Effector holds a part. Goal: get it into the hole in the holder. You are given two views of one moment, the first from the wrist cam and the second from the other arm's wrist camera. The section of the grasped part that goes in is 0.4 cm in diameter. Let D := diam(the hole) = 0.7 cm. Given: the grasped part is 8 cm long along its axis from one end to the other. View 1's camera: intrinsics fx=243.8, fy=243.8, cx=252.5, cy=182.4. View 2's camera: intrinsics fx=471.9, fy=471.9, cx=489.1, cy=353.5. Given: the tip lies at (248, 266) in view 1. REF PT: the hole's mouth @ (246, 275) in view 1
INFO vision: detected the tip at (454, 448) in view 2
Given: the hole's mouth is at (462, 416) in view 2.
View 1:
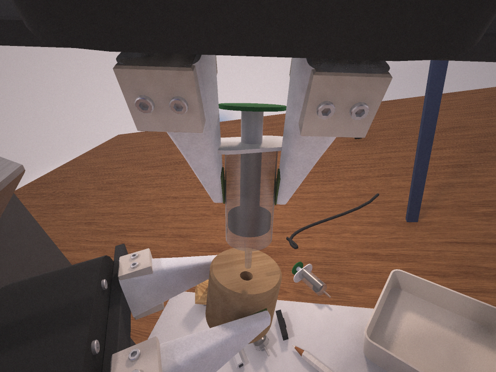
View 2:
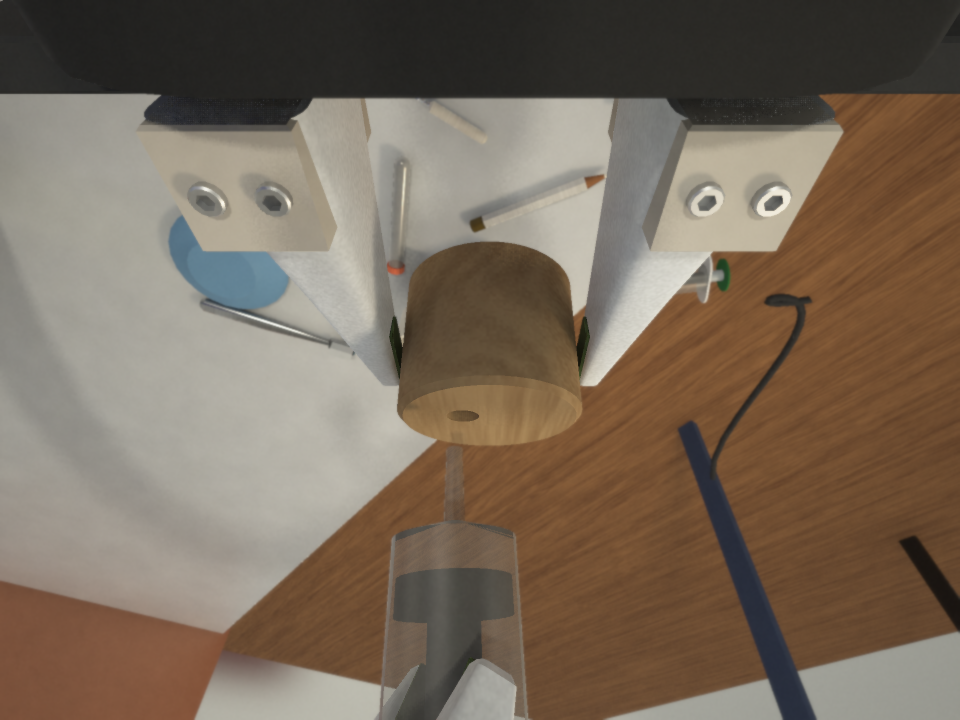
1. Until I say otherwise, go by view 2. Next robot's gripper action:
Swing the part's back end 6° away from the camera, pivoting on its tip. Move the part 1.5 mm right. Then slide it straight in.
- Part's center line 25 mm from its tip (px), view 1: (249, 224)
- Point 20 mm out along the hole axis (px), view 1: (251, 244)
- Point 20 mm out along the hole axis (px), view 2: (460, 513)
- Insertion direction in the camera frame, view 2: [0.00, -0.88, 0.47]
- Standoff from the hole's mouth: 7.4 mm
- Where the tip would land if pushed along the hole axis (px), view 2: (455, 414)
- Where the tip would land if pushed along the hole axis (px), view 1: (246, 278)
